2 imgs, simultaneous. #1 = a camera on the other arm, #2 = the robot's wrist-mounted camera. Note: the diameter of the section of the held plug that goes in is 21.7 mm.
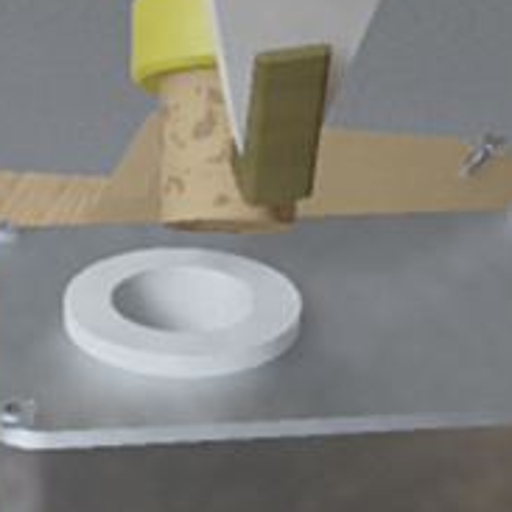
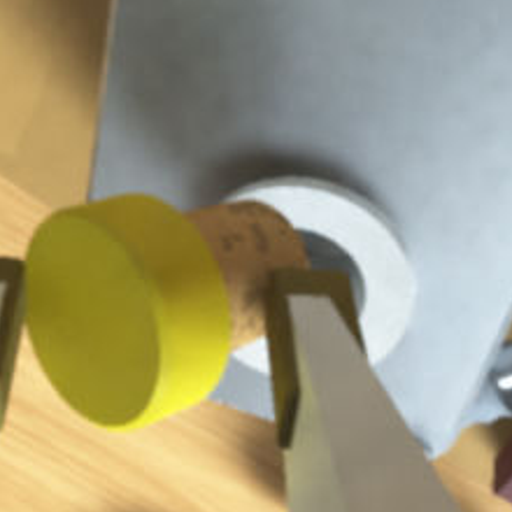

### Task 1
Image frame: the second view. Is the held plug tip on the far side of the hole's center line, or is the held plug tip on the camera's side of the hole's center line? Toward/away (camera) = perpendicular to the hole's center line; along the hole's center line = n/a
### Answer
Camera's side
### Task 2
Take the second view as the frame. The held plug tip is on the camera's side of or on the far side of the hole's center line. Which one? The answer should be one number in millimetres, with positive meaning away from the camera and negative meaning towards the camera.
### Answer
-6.9
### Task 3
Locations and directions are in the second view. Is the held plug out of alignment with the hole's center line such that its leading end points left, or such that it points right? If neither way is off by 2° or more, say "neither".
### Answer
Right
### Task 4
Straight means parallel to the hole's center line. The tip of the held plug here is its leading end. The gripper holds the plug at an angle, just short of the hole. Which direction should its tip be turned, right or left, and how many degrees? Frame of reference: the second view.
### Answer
Left, 30 degrees
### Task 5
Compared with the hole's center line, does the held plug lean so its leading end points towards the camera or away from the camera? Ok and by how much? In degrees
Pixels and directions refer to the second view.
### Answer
0°
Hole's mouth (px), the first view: (182, 298)
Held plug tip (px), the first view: (228, 226)
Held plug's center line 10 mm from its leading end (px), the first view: (229, 159)
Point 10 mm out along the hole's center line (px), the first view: (184, 237)
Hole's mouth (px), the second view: (294, 289)
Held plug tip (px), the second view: (255, 265)
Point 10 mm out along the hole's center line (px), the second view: (281, 322)
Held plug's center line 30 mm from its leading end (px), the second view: (104, 316)
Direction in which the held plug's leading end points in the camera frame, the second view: [0.78, -0.25, 0.58]
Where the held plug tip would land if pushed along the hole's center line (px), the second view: (268, 238)
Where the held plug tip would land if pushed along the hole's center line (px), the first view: (225, 278)
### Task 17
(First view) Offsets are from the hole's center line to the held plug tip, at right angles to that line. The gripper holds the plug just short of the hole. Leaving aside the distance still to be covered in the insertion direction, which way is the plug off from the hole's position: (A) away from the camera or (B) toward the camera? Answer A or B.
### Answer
A
